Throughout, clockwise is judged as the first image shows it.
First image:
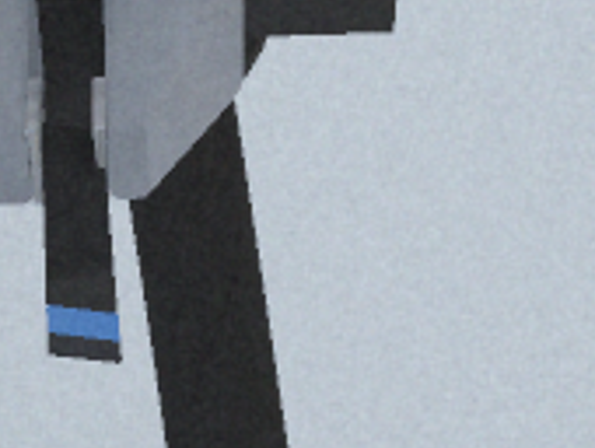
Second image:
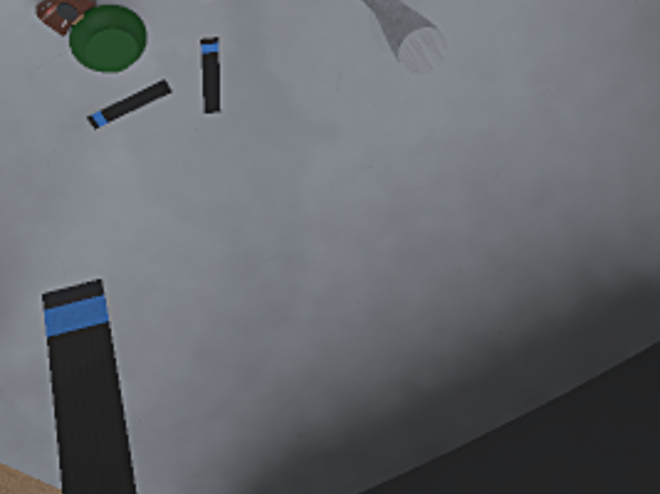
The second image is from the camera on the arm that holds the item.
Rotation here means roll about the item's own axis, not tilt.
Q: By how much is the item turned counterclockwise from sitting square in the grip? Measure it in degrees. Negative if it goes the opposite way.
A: -19
